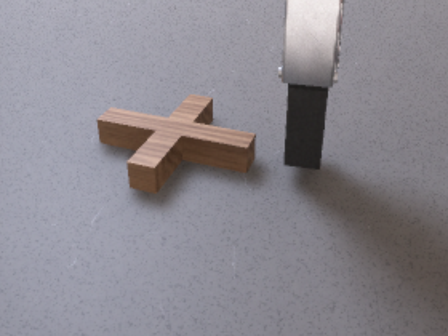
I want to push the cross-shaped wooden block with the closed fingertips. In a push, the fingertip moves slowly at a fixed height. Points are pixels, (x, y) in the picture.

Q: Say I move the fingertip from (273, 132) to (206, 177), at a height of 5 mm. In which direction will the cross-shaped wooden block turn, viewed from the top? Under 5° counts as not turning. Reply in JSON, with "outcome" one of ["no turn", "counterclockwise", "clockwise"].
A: {"outcome": "clockwise"}
